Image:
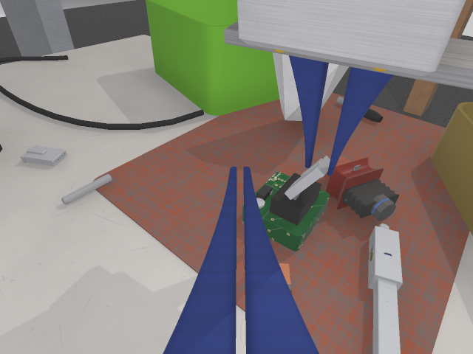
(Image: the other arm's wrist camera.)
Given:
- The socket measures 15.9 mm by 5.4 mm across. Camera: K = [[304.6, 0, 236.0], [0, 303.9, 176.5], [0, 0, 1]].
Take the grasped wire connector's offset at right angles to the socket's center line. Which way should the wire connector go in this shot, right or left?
It should go right.

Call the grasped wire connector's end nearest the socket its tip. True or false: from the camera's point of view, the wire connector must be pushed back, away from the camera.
True

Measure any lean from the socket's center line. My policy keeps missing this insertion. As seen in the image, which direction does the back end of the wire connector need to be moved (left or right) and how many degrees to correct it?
Left, 33 degrees

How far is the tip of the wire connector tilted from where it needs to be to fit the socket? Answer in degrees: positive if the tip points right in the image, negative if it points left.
-33°

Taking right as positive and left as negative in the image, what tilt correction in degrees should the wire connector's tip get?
33°
